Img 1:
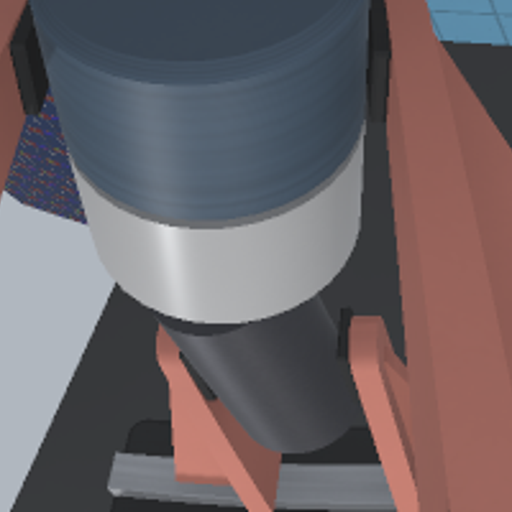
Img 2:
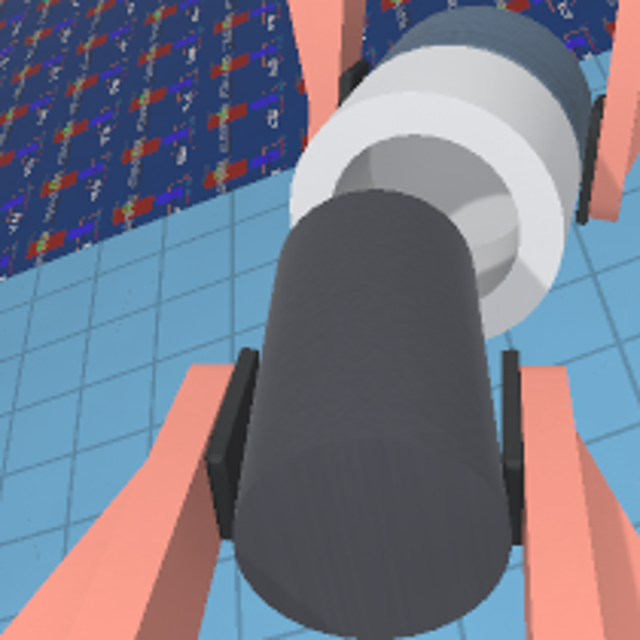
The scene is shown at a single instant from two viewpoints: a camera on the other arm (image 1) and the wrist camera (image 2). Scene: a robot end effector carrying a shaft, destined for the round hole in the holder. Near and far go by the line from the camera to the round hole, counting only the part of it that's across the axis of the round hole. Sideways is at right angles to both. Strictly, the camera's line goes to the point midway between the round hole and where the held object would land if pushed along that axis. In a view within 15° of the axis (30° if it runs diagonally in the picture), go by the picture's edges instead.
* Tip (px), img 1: x=216, y=269
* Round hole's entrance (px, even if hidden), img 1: x=224, y=210
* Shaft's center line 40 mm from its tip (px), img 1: x=291, y=385
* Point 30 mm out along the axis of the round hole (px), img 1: x=238, y=321
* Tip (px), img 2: x=375, y=279
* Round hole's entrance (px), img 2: x=423, y=226
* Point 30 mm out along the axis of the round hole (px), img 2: x=360, y=347
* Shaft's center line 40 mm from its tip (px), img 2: x=372, y=504
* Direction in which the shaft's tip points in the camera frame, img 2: [-0.08, -0.42, 0.91]
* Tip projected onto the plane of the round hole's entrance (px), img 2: x=406, y=224
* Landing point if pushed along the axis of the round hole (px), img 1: x=208, y=209
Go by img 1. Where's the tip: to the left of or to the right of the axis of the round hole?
Left
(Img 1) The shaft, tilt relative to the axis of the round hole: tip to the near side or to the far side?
Far side
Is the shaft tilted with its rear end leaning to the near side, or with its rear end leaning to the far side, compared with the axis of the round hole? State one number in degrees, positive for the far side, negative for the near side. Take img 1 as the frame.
-3
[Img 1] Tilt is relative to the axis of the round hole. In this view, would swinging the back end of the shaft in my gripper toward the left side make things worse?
No
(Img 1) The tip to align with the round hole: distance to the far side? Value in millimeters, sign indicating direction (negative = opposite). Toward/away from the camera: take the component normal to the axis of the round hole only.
-0.6
